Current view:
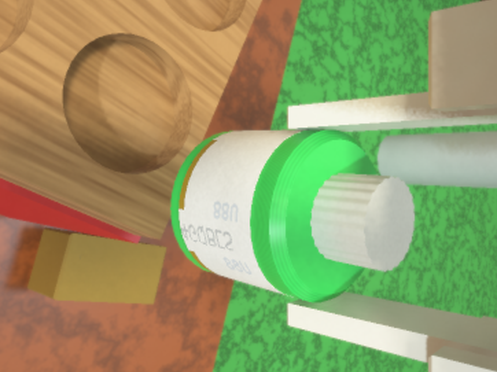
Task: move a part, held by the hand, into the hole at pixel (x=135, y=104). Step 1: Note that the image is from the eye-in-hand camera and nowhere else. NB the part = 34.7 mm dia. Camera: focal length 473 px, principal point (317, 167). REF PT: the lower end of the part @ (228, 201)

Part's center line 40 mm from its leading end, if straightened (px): (365, 212)
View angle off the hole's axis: 31.2°
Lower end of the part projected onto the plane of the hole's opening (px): (167, 196)
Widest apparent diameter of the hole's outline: 144 px
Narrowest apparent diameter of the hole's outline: 126 px
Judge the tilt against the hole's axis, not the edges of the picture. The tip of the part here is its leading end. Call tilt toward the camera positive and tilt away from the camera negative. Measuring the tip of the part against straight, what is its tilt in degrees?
-2.4°
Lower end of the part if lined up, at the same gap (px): (195, 96)
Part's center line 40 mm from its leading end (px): (361, 219)
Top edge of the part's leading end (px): (227, 139)
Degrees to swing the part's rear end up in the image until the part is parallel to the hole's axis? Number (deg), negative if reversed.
1.5
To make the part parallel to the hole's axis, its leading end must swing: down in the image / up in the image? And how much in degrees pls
Down, 1.5°
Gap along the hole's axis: 25.4 mm
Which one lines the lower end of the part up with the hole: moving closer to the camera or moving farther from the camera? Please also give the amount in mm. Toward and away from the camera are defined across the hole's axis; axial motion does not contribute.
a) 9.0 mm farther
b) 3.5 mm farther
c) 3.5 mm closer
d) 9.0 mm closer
d
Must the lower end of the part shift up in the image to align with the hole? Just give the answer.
Yes
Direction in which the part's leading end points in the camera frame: [-0.76, -0.04, 0.65]
